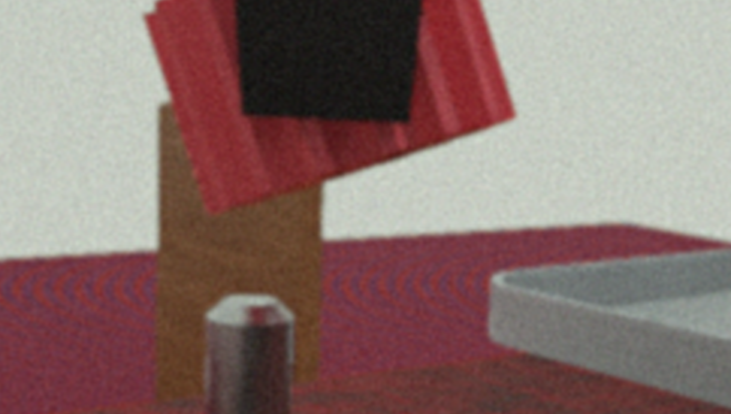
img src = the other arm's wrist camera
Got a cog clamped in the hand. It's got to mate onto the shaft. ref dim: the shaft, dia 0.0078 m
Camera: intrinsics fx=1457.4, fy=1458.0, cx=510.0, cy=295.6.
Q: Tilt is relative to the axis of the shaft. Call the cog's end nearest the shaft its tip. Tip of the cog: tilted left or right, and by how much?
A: Right by 20°
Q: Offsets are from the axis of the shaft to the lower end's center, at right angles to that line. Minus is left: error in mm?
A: 10 mm
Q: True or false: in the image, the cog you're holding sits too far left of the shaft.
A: False
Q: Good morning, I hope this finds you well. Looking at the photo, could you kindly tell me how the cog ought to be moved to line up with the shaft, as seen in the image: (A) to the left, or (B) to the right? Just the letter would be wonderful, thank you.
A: A
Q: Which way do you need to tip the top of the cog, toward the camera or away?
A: toward
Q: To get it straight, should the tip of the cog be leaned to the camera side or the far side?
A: Lean it 8° to the far side.
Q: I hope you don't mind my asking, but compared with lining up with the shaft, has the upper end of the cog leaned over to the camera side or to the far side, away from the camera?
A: Far side
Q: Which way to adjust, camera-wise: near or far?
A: Near.
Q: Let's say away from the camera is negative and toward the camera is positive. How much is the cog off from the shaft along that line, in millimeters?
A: -3 mm
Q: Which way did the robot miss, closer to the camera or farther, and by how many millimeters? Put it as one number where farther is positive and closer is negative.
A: +3 mm
